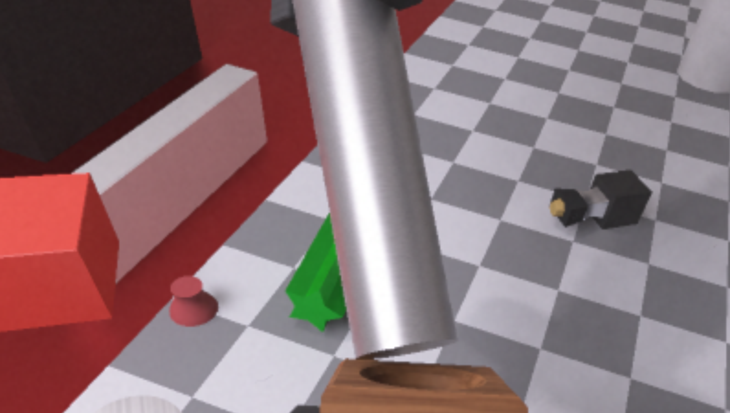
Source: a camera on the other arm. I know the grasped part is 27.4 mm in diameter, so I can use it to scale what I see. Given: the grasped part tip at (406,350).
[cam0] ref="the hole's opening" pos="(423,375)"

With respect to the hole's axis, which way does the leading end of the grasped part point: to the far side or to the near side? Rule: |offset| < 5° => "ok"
Near side
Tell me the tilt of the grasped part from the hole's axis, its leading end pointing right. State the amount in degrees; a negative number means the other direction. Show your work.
Leading end at (406,350)
50 mm back along its center line: (373,168)
If it were straight, that would be at (419,152)
The difference has a component of 47.3 px left
At about 3.85 px/mm, that's 47.3 / 3.85 = 12.3 mm
Its tail end leans asin(12.3 / 50) = 14° that way, so its leading end points right
=> +14
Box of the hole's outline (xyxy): [367, 365, 478, 388]
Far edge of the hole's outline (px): (422,366)
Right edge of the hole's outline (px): (478,379)
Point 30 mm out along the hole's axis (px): (431,257)
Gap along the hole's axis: 5.7 mm
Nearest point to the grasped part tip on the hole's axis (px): (424,354)
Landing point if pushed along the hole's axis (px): (405,371)
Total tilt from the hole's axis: 19°
